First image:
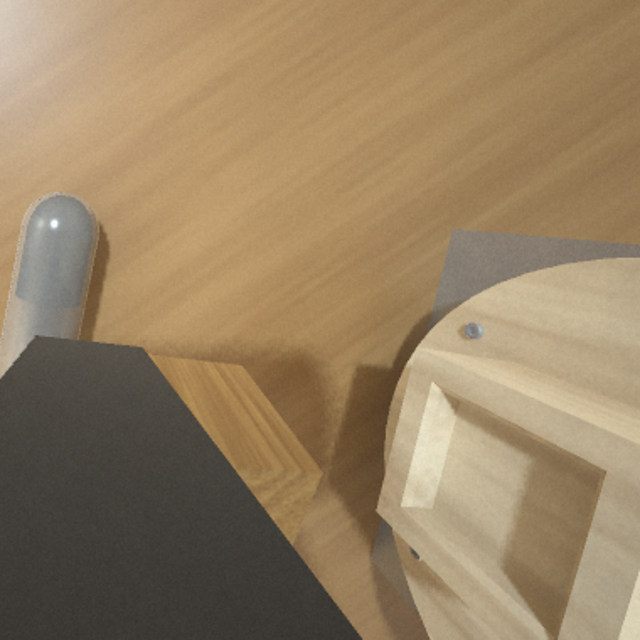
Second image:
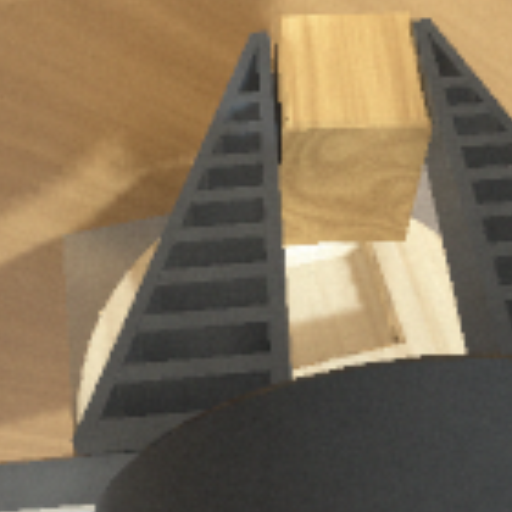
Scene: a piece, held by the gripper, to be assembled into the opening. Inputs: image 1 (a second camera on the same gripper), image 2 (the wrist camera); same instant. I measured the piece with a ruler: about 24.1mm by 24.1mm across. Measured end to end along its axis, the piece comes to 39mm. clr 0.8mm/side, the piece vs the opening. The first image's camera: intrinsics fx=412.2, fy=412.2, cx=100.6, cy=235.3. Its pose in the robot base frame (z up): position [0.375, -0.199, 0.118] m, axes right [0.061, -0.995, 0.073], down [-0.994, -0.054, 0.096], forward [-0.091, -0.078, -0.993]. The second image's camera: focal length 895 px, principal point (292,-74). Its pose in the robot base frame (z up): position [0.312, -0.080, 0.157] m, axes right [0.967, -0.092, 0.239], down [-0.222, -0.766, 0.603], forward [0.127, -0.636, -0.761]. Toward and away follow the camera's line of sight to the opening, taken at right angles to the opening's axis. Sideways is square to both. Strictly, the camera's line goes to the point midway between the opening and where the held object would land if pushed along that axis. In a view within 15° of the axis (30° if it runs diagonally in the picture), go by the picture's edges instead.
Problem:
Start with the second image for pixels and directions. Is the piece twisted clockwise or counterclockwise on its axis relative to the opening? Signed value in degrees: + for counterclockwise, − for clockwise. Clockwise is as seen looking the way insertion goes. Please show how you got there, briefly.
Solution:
Across its tip, its midline runs from (278,190) to (390,186)
Matched to the opening, that would run from (280,199) to (388,177)
So it's rolled about 10° clockwise
Answer: -10
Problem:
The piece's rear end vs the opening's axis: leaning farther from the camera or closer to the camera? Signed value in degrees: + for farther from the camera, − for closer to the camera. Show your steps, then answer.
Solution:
Tip at (334,188)
30 mm back along its center line: (346,95)
If it were straight, that would be at (342,85)
The difference has a component of 9.2 px closer to the camera
At about 4.32 px/mm, that's 9.2 / 4.32 = 2.1 mm
Its rear end leans asin(2.1 / 30) = 4° that way, so its tip points farther from the camera
Answer: -4
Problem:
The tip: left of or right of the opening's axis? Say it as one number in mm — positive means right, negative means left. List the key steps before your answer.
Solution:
Tip at (334,188), opening at (327,297)
Gap along the axis ≈ 42.0 mm
Pushed straight in, it lands at (326,300)
Its miss has a component of 1.2 px left
Scale that way ≈ 4.42 px/mm
Offset = 1.2 / 4.42 = 0.3 mm
Answer: -0.3
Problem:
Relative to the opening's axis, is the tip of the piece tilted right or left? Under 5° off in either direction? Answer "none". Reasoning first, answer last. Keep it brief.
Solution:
Tip at (334,188)
30 mm back along its center line: (346,95)
If it were straight, that would be at (342,85)
The difference has a component of 4.3 px right
At about 5.71 px/mm, that's 4.3 / 5.71 = 0.8 mm
Its rear end leans asin(0.8 / 30) = 2° that way, so its tip points left
Answer: none
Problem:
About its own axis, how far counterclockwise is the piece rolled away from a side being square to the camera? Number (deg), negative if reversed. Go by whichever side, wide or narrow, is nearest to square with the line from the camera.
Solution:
12
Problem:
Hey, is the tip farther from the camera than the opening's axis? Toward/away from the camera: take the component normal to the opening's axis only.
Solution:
no
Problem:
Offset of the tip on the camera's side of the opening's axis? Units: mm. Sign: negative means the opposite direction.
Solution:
0.9
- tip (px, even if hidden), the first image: (258,470)
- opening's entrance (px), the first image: (482,492)
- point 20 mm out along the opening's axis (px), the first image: (377,479)
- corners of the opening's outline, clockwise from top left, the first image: (435,389), (593,473), (546,635), (406,505)
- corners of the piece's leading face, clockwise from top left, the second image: (275,142), (382,139), (398,238), (281,243)
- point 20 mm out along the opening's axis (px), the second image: (331,247)
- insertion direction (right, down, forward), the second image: [-0.02, 0.79, 0.62]
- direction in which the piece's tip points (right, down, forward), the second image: [-0.04, 0.74, 0.67]
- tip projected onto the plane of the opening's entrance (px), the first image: (485,498)
